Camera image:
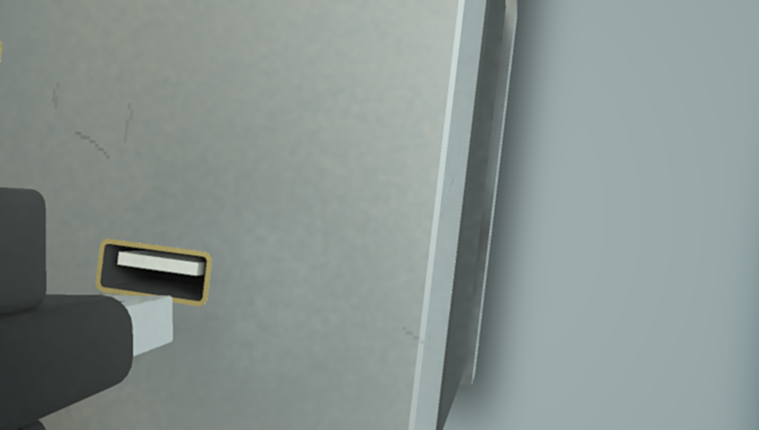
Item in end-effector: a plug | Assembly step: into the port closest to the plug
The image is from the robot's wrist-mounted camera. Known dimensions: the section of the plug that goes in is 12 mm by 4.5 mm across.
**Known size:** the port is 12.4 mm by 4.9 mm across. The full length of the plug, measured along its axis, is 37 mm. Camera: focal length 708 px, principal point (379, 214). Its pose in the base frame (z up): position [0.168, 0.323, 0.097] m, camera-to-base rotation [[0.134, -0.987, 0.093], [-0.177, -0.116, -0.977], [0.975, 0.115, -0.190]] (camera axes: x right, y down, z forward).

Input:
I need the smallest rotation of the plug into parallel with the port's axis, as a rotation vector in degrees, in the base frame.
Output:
[-1, 0, -1]
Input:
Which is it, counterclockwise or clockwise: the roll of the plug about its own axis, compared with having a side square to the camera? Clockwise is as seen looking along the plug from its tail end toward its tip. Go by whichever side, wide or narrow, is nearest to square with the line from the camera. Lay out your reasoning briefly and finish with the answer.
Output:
Across its tip, its midline runs from (116, 294) to (116, 340)
Square to the camera, that would run from (111, 295) to (122, 339)
So it's rolled about 15° clockwise
So: Clockwise
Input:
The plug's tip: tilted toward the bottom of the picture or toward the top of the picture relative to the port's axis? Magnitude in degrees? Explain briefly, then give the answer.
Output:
Tip at (116, 317)
10 mm back along its center line: (53, 334)
If it were straight, that would be at (51, 332)
The difference has a component of 2.8 px toward the bottom of the picture
At about 11.83 px/mm, that's 2.8 / 11.83 = 0.2 mm
Its tail end leans asin(0.2 / 10) = 1° that way, so its tip points toward the top of the picture
So: Up, 1°
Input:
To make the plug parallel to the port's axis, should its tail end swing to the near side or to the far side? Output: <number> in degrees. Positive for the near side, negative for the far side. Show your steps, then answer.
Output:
Tip at (116, 317)
10 mm back along its center line: (53, 334)
If it were straight, that would be at (51, 332)
The difference has a component of 1.7 px to the near side
At about 10.54 px/mm, that's 1.7 / 10.54 = 0.2 mm
Its tail end leans asin(0.2 / 10) = 1° that way, so its tip points to the far side
So: -1
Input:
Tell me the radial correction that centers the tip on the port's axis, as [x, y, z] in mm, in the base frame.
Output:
[3.9, 0.4, -1.1]
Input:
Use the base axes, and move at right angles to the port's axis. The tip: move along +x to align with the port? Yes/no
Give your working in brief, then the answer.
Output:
Move toward the bottom of the picture ≈ -4.1 mm, along [-0.95, -0.09, 0.28]
Move to the far side ≈ -0.1 mm, along [-0.28, -0.03, -0.96]
x: -4.1 × -0.95 + -0.1 × -0.28 = 3.9 mm
So: Yes
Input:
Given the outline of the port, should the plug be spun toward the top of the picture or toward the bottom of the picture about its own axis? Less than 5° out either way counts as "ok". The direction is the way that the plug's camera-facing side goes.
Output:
Down
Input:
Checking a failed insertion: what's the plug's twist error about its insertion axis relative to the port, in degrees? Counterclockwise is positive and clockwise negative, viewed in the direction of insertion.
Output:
7°
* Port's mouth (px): (152, 272)
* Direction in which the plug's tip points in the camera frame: [0.17, 0.00, 0.99]
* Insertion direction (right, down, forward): [0.19, 0.02, 0.98]
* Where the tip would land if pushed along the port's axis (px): (157, 308)
